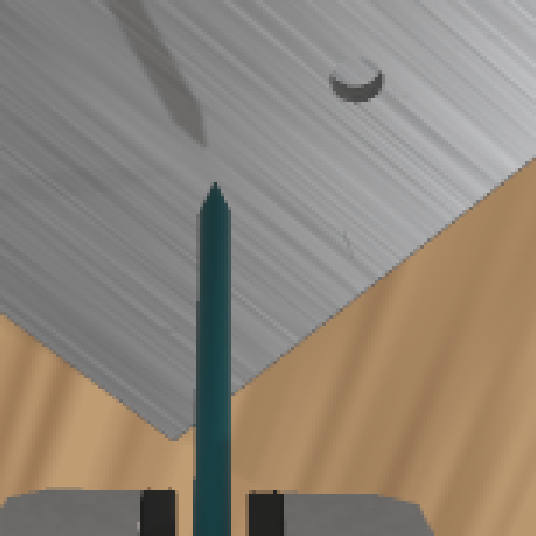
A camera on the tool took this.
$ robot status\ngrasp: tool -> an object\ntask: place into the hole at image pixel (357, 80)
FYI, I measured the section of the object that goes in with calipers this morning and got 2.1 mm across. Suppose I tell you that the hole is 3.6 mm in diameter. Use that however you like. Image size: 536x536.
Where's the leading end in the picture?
(215, 184)
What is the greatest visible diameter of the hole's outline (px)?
54 px
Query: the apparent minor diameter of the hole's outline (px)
45 px
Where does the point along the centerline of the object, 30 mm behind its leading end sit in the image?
(212, 519)
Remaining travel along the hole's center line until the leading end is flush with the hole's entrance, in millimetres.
2.0 mm
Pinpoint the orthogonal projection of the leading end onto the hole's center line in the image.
(358, 97)
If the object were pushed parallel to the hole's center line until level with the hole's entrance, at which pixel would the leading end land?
(215, 166)
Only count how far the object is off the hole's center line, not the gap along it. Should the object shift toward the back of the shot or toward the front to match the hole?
Toward the front
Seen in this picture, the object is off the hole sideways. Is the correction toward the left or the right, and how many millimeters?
Toward the right, 9.8 mm
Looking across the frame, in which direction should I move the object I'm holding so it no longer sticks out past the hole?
To the right.
